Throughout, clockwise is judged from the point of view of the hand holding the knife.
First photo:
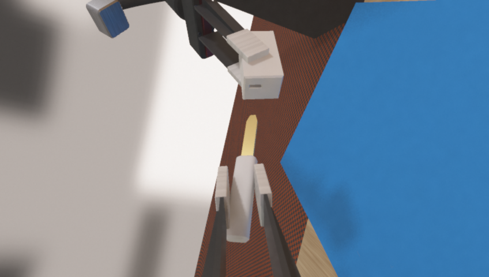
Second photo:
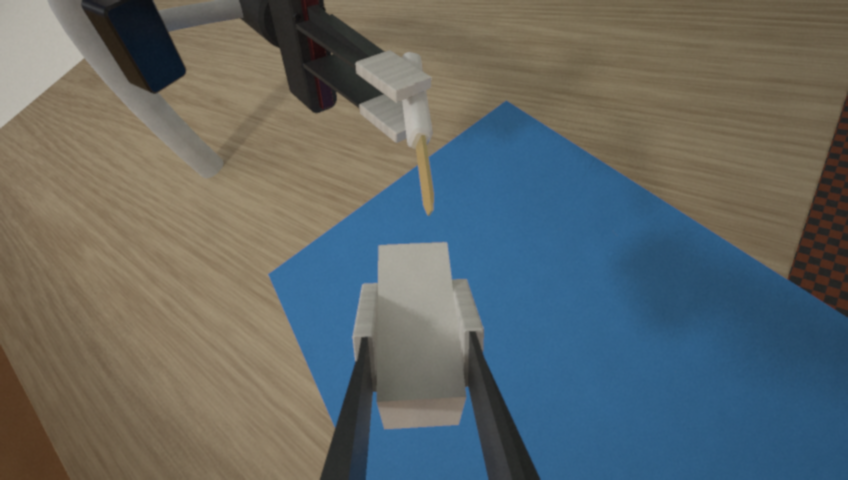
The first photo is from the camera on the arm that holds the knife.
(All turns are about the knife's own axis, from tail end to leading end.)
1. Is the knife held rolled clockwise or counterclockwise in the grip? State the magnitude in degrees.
15° counterclockwise
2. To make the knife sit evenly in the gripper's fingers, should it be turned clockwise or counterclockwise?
Clockwise
